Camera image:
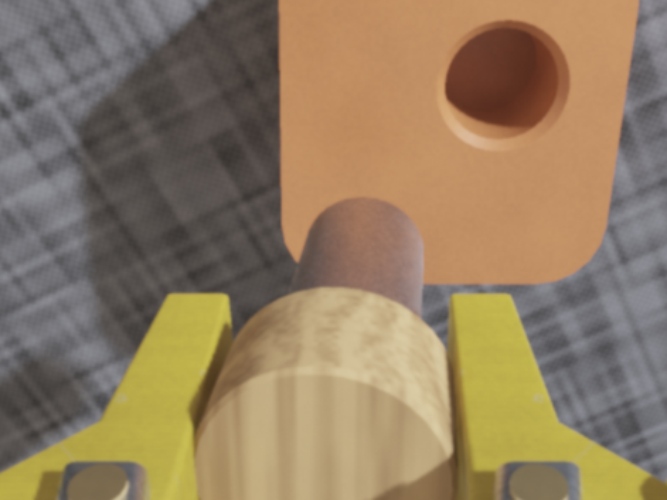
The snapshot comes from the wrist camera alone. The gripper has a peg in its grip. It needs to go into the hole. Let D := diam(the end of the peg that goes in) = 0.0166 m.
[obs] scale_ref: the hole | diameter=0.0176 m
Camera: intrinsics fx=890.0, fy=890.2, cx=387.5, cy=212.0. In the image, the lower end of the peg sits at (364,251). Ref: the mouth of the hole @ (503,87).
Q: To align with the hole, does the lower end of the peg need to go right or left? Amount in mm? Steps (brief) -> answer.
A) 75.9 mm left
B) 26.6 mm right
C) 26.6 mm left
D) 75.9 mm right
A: Tip at (364,251), hole at (503,87)
Gap along the axis ≈ 18.3 mm
Pushed straight in, it lands at (359,200)
Its miss has a component of 172.1 px left
Scale that way ≈ 6.48 px/mm
Offset = 172.1 / 6.48 = 26.6 mm
Answer: B

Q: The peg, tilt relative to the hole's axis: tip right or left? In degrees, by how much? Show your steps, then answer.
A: Tip at (364,251)
30 mm back along its center line: (342,374)
If it were straight, that would be at (375,373)
The difference has a component of 32.1 px left
At about 9.16 px/mm, that's 32.1 / 9.16 = 3.5 mm
Its tail end leans asin(3.5 / 30) = 7° that way, so its tip points right
Answer: right, 7°

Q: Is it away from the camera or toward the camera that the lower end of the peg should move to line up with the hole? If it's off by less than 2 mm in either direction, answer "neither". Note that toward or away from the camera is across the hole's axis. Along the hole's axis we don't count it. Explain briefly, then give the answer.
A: Tip at (364,251), hole at (503,87)
Gap along the axis ≈ 18.3 mm
Pushed straight in, it lands at (359,200)
Its miss has a component of 61.7 px away from the camera
Scale that way ≈ 6.08 px/mm
Offset = 61.7 / 6.08 = 10.1 mm
Answer: toward

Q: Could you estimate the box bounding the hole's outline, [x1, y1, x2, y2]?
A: [446, 30, 560, 142]

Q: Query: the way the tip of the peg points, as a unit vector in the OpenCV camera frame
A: [0.06, -0.40, 0.91]

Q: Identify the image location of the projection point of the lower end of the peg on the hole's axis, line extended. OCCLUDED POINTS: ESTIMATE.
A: (529,124)
